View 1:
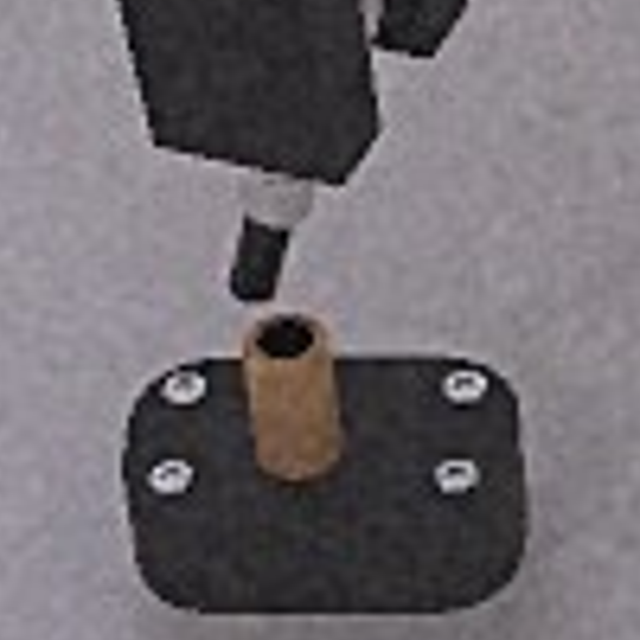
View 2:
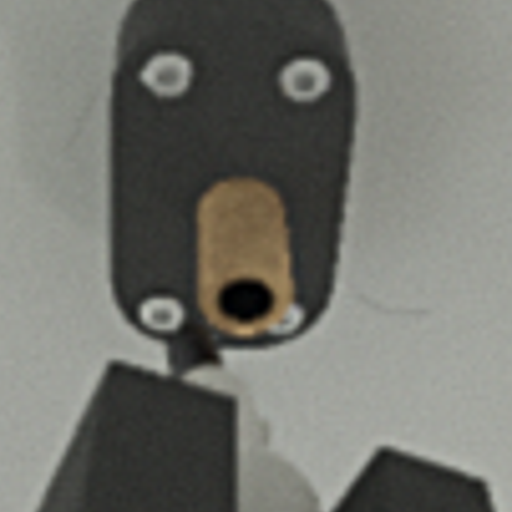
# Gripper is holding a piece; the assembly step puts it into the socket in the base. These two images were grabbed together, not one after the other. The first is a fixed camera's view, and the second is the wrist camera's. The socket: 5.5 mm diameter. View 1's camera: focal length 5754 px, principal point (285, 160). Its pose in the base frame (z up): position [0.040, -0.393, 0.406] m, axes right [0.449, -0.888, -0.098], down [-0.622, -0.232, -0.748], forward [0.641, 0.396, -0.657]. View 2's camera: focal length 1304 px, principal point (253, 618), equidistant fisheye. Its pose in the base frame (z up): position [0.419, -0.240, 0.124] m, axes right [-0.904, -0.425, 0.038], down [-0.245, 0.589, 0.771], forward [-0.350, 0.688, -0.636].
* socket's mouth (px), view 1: (285, 340)
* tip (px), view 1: (252, 286)
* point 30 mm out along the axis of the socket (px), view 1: (253, 106)
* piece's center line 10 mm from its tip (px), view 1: (269, 220)
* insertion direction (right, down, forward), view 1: [0.10, 0.75, 0.66]
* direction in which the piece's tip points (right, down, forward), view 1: [-0.16, 0.64, 0.75]
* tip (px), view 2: (190, 345)
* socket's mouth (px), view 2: (246, 300)
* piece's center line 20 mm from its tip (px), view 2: (221, 443)
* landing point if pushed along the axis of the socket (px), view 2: (190, 328)
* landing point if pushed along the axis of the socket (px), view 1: (255, 305)
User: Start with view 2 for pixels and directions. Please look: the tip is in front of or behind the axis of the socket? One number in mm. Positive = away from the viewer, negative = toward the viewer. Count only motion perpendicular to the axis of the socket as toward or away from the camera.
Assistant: 3.1
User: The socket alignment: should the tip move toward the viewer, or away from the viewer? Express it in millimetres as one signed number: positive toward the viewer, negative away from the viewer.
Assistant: 3.1
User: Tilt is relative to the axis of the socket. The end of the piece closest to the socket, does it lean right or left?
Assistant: It leans left.
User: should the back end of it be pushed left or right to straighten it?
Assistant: left
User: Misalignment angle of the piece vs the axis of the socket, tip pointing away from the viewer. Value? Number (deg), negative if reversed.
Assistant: 15
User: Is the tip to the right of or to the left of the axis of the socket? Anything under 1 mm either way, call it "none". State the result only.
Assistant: left
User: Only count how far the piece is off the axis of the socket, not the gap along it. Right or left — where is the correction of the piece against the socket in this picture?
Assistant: Right
